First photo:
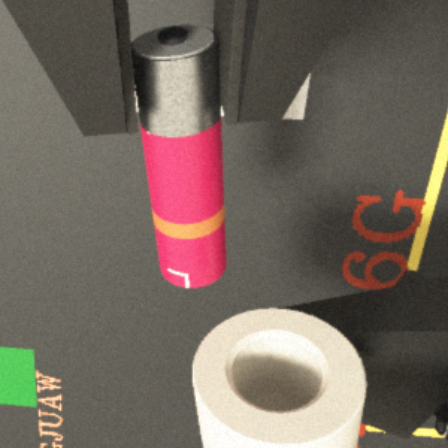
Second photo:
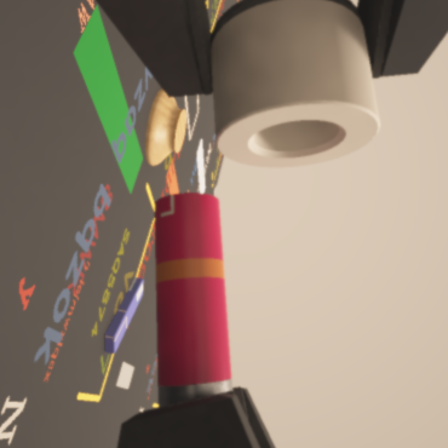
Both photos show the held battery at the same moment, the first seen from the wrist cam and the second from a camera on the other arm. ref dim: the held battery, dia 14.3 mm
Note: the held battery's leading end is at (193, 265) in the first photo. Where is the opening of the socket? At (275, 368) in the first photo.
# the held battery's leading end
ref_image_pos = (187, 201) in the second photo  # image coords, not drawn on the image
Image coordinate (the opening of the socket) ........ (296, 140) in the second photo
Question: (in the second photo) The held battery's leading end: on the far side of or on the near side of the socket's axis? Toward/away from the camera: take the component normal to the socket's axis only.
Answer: far side
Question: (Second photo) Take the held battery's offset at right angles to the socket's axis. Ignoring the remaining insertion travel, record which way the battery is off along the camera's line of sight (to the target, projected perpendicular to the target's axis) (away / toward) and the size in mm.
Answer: Away, 13.7 mm
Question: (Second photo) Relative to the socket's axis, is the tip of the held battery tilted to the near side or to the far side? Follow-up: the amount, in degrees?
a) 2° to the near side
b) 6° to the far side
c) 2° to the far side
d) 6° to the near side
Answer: c
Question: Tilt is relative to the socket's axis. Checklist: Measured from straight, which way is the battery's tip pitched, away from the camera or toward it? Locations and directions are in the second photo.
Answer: The tip is pitched 2° away from the camera.
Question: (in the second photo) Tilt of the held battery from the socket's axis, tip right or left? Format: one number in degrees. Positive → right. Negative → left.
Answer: -1
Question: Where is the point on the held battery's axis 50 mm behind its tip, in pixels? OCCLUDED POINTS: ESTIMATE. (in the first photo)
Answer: (173, 40)
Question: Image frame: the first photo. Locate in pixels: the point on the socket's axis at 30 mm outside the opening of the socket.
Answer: (275, 250)
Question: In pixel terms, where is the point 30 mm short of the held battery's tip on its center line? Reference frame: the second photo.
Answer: (193, 346)
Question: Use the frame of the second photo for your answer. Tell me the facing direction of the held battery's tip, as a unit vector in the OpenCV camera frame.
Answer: [-0.08, -0.94, 0.34]
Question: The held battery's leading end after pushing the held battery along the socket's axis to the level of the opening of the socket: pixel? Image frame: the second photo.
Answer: (186, 171)
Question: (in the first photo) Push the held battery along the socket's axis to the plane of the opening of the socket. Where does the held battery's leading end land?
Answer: (196, 287)
